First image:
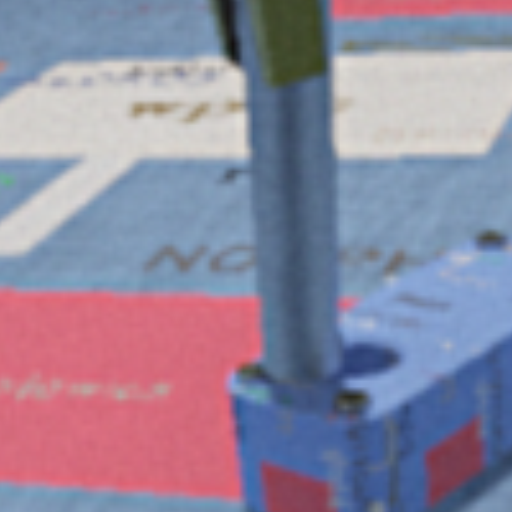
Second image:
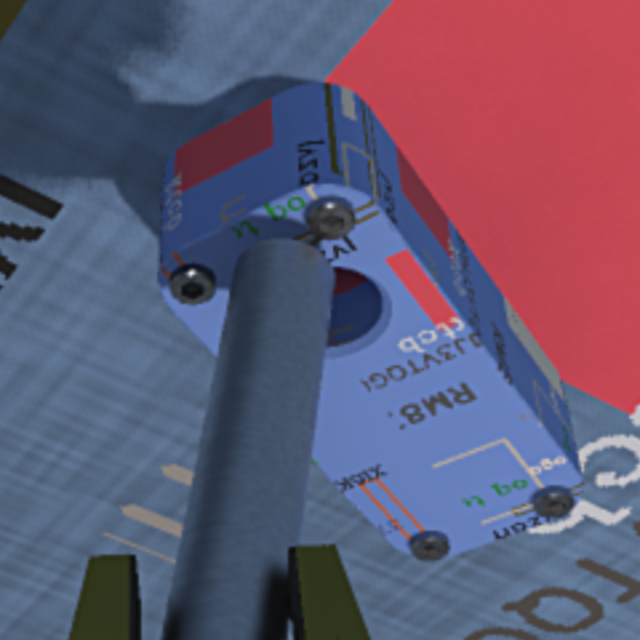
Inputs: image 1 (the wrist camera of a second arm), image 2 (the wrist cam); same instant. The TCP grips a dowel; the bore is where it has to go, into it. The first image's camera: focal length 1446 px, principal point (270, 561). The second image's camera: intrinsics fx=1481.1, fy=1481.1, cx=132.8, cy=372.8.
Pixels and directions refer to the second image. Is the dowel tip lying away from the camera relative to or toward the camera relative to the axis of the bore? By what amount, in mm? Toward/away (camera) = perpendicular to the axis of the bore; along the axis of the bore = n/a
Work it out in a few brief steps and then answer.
The second image: leading end at (284, 276), bore at (326, 313)
The first image: leading end at (302, 360), bore at (355, 356)
Let g be the gap along the axis, d the offset away from the second image's camera, and s the offset to the right in the second image
s ≈ -5.0 mm
In the second image it looks -5.1 mm out along the axis: 0.7 g + 0.71 d + 0.01 s = -5.1
In the first image it looks -8.3 mm across the axis (right is positive): 0.93 d - 0.37 s = -8.3
Solving: g = 3.9 mm, d = -10.9 mm
Answer: toward, 10.9 mm
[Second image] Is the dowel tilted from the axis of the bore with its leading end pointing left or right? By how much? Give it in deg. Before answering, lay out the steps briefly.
Leading end at (284, 276)
50 mm back along its center line: (229, 608)
If it were straight, that would be at (300, 612)
The difference has a component of 70.9 px left
At about 9.81 px/mm, that's 70.9 / 9.81 = 7.2 mm
Its tail end leans asin(7.2 / 50) = 8° that way, so its leading end points right
Answer: right, 8 degrees
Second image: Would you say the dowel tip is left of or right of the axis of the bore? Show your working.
Leading end at (284, 276), bore at (326, 313)
Gap along the axis ≈ 3.9 mm
Pushed straight in, it lands at (283, 255)
Its miss has a component of 39.2 px left
Scale that way ≈ 7.8 px/mm
Offset = 39.2 / 7.8 = 5.0 mm
Answer: left
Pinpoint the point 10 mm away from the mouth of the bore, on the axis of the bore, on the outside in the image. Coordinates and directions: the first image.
(350, 298)
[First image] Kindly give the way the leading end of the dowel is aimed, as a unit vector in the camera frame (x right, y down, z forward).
[0.06, 0.77, 0.64]
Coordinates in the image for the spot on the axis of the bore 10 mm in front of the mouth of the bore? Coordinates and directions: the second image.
(330, 369)
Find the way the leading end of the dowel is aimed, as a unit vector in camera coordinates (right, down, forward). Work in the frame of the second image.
[0.18, -0.73, 0.66]
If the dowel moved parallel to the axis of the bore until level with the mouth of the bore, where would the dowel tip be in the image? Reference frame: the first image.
(304, 383)
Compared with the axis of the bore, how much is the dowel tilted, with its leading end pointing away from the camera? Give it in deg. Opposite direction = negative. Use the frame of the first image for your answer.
8
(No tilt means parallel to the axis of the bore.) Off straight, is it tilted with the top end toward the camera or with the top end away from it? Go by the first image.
Top toward
